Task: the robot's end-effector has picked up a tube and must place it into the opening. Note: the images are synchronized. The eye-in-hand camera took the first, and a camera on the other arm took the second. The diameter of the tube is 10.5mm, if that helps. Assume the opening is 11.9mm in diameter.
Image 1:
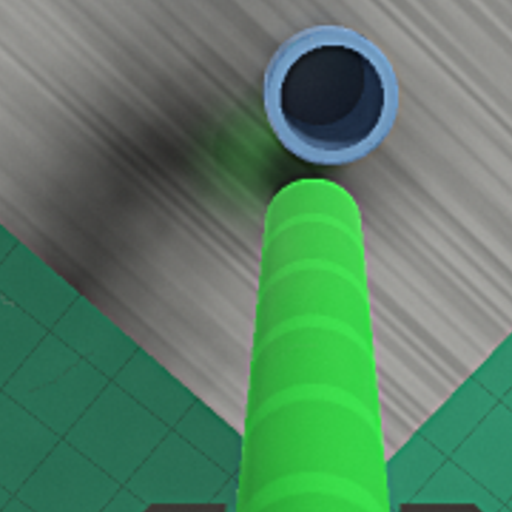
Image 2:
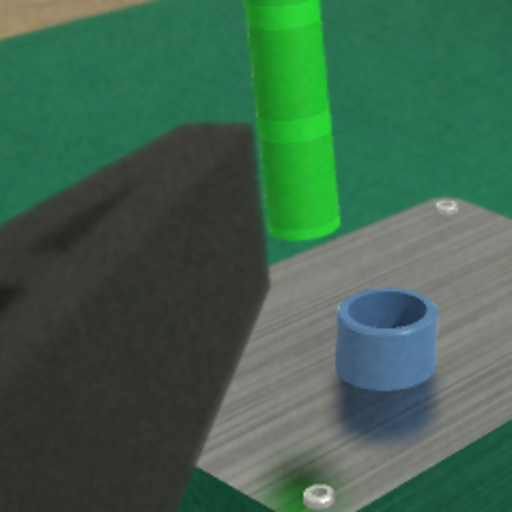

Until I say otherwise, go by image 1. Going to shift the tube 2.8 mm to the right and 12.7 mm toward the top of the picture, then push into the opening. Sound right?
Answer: No. Swing the tube's rear end 3 deg to the right and 6 deg toward the top of the picture, pivoting on its tip. Then make that move, and push it straight in.
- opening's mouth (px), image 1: (332, 98)
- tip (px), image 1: (312, 225)
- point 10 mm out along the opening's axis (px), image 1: (337, 105)
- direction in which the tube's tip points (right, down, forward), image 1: [0.00, -0.35, 0.94]
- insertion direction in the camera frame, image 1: [-0.05, -0.26, 0.96]
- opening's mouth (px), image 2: (387, 309)
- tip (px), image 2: (304, 226)
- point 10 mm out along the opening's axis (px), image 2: (388, 250)
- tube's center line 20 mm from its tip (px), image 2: (291, 101)
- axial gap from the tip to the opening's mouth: 12.4 mm
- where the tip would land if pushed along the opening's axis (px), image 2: (304, 300)
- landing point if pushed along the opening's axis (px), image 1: (307, 209)
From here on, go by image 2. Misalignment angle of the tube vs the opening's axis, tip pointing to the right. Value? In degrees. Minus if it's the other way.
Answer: +6
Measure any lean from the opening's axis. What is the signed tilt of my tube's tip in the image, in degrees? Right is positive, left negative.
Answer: 6°
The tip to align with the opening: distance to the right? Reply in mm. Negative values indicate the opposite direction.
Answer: +12.5
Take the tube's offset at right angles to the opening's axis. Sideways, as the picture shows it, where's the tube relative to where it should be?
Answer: Too far left
